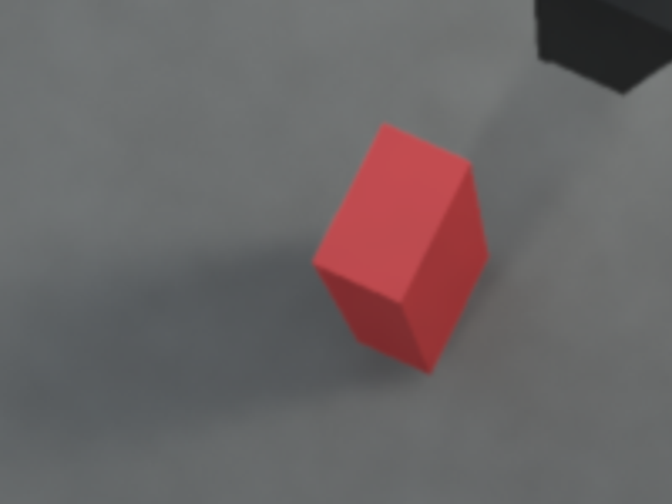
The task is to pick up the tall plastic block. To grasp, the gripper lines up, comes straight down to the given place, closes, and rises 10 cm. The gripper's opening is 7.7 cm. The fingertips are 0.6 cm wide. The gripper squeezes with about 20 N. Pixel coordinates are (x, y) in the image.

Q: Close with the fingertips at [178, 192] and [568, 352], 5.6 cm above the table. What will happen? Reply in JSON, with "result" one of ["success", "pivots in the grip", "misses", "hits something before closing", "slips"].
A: {"result": "success"}
